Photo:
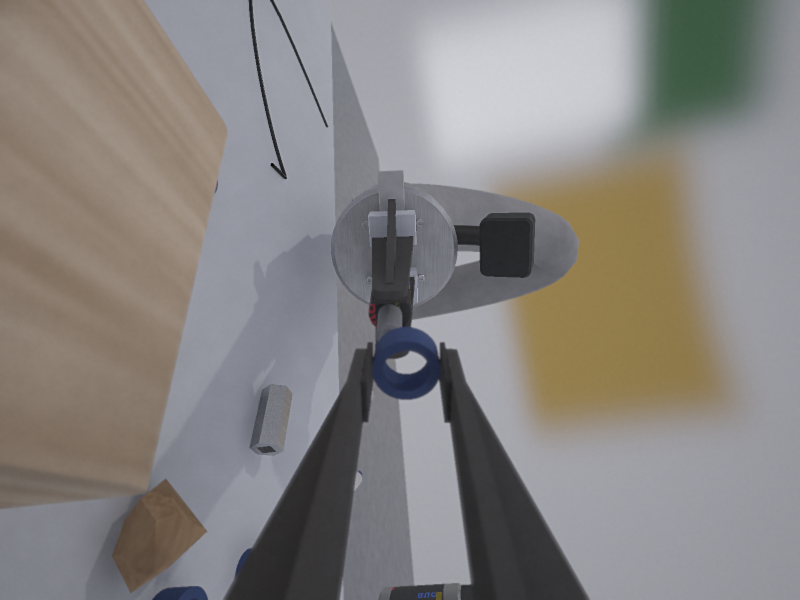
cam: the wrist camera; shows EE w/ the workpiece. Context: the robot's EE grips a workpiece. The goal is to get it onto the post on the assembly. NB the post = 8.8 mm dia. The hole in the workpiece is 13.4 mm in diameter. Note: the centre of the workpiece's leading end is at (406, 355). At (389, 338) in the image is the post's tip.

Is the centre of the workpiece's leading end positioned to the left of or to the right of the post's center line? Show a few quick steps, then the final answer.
Leading end at (406, 355), post at (389, 338)
Gap along the axis ≈ 12.4 mm
Pushed straight on, it lands at (405, 336)
Its miss has a component of 16.5 px right
Scale that way ≈ 2.98 px/mm
Offset = 16.5 / 2.98 = 5.5 mm
Final answer: Right
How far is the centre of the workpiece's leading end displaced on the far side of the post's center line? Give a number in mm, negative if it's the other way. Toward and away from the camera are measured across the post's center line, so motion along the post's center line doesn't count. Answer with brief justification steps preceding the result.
Leading end at (406, 355), post at (389, 338)
Gap along the axis ≈ 12.4 mm
Pushed straight on, it lands at (405, 336)
Its miss has a component of 1.9 px to the near side
Scale that way ≈ 2.66 px/mm
Offset = 1.9 / 2.66 = 0.7 mm
Final answer: -0.7
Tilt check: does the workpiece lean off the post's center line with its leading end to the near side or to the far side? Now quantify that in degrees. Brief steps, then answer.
Leading end at (406, 355)
10 mm back along its center line: (406, 372)
If it were straight, that would be at (406, 372)
The difference has a component of 0.0 px to the far side
At about 3.01 px/mm, that's 0.0 / 3.01 = 0.0 mm
Its rear end leans asin(0.0 / 10) = 0° that way
Final answer: 0°
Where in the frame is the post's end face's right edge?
(399, 338)
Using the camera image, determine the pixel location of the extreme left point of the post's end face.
(379, 338)
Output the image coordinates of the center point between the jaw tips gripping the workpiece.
(406, 359)
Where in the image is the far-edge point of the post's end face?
(389, 346)
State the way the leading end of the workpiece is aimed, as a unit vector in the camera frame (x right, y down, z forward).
[0.02, -0.37, 0.93]
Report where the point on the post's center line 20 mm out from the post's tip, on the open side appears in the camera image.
(387, 370)
